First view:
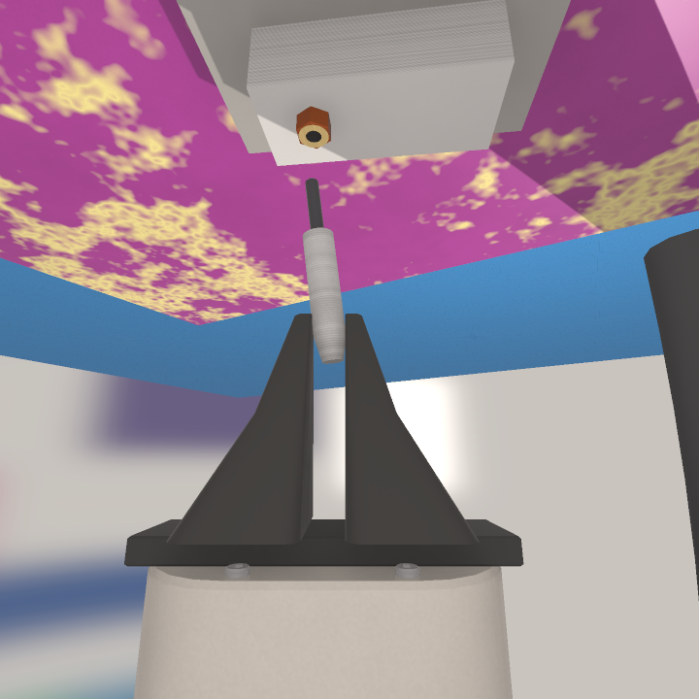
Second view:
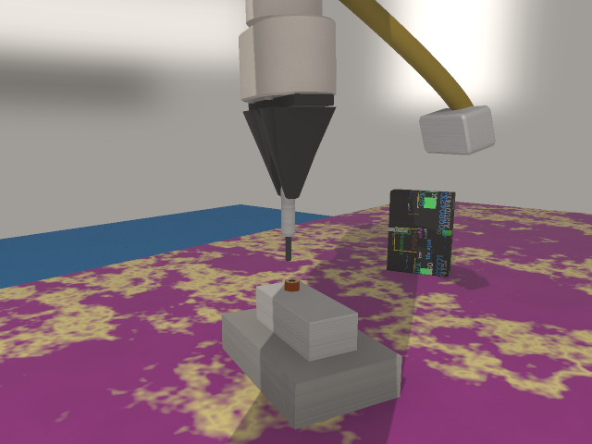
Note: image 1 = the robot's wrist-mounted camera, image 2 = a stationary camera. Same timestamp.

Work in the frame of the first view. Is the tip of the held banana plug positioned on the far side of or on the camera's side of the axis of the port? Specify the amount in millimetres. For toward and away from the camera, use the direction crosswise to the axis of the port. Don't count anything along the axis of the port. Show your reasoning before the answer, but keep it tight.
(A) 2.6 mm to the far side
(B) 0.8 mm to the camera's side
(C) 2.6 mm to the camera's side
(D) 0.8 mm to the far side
The first view: leading end at [311, 180], port at [313, 136]
The second view: leading end at [288, 260], port at [292, 280]
Let g be the gap along the axis, d the offset away from the first view's camera, and s the offset to the right in the first view
s ≈ -0.3 mm
In the first view it looks 11.9 mm out along the axis: 0.74 g + 0.68 d = 11.9
In the second view it looks -2.6 mm across the axis (right is positive): -0.96 d + 0.27 s = -2.6
Solving: g = 13.7 mm, d = 2.6 mm
So: A

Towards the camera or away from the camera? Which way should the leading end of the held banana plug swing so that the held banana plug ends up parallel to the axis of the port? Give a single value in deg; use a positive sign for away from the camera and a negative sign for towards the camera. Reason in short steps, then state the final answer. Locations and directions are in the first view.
If it were straight, the held banana plug would be seen about 53° from end-on
It's seen about 56° from end-on
Its back end leans 56 - 53 = 3° away from the camera, so its leading end points towards the camera
So: 3

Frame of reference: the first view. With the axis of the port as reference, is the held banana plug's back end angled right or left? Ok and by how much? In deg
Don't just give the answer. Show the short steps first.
Leading end at [311, 180]
50 mm back along its center line: [330, 342]
If it were straight, that would be at [306, 341]
The difference has a component of 24.0 px right
At about 3.74 px/mm, that's 24.0 / 3.74 = 6.4 mm
Its back end leans asin(6.4 / 50) = 7° that way, so its leading end points left
So: right, 7°
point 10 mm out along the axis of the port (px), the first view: [312, 164]
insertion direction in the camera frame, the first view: [0.00, -0.96, 0.29]
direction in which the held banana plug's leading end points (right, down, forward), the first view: [-0.12, -0.97, 0.23]
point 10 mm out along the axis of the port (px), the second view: [292, 266]
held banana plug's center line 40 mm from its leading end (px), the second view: [288, 201]
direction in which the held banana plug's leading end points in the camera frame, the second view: [0.00, 0.95, 0.31]
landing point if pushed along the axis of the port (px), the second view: [288, 280]
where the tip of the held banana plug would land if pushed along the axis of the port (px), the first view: [312, 143]
